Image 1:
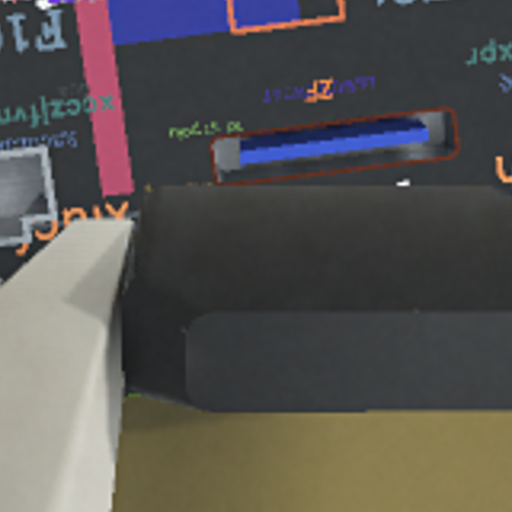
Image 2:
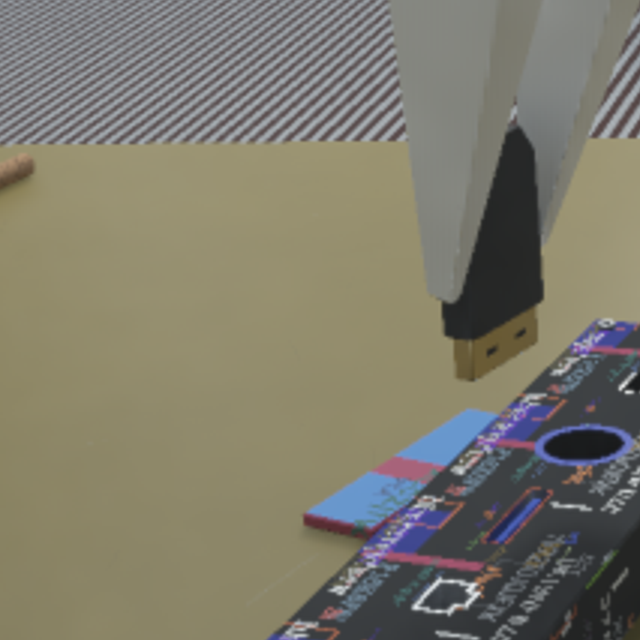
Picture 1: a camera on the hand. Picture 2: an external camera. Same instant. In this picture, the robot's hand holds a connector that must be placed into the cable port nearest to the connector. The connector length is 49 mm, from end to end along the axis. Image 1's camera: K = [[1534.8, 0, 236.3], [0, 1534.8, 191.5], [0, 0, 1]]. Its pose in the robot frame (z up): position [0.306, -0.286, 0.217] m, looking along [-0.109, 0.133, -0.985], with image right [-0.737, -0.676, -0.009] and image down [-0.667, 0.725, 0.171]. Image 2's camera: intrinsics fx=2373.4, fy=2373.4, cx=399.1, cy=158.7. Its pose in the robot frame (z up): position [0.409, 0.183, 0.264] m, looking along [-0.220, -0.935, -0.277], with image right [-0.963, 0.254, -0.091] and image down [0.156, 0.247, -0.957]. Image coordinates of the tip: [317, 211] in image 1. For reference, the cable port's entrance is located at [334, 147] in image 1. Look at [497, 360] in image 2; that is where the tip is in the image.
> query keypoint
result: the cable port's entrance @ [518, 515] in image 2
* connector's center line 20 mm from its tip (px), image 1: [337, 258]
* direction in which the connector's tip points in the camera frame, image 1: [-0.03, -0.17, 0.99]
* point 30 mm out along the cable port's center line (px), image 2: [507, 387]
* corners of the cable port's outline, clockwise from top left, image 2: [531, 489], [552, 491], [504, 544], [482, 541]
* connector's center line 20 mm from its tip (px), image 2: [491, 270]
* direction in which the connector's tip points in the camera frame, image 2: [0.08, 0.97, 0.24]
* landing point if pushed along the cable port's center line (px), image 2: [511, 522]
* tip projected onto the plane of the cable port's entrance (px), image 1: [303, 150]
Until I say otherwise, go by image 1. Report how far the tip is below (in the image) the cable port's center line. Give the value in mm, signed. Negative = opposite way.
0.4
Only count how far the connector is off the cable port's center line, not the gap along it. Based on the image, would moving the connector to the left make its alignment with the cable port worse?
Yes
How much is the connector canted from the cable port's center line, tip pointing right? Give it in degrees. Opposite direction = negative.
-2
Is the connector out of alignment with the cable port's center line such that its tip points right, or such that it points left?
left
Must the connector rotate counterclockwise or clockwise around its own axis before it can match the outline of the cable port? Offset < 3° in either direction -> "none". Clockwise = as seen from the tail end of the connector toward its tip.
counterclockwise
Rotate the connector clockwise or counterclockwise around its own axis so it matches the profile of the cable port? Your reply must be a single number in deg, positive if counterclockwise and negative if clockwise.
8
